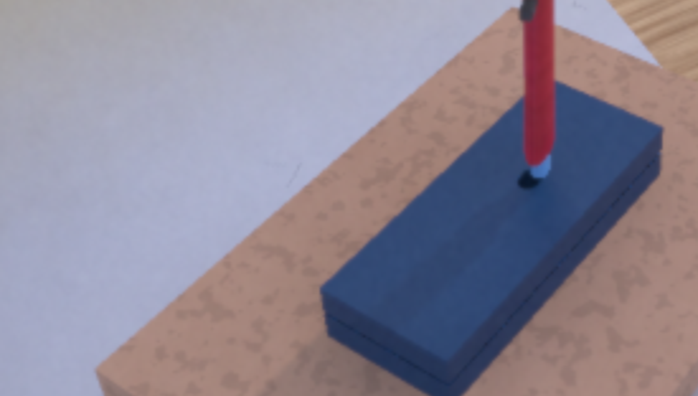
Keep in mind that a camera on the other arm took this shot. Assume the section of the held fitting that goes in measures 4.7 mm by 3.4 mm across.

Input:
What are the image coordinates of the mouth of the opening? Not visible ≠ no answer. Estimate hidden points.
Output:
[529, 178]
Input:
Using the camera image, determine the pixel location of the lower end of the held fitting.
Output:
[540, 169]
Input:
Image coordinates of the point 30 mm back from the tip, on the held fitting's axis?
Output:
[538, 45]
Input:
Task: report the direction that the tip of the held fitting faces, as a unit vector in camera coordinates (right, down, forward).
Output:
[0.03, 0.77, 0.64]
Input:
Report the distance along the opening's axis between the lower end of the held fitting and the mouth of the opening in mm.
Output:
1.8 mm
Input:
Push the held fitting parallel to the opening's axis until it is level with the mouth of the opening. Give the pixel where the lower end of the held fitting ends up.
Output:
[540, 176]
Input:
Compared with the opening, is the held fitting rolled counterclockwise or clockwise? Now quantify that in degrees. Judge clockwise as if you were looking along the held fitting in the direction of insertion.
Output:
Can't tell exactly from this view: somewhere between 14° counterclockwise and 48° counterclockwise. A closer look or another angle would help.
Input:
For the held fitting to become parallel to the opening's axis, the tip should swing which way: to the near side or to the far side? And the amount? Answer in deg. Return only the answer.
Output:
0°
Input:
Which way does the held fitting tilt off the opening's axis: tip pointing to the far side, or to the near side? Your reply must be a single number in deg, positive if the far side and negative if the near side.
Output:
0
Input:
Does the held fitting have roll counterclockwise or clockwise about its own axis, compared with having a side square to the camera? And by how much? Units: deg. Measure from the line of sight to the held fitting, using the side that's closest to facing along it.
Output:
Hard to tell from this view: probably between 28° clockwise and 6° counterclockwise. A closer look or another angle would help.
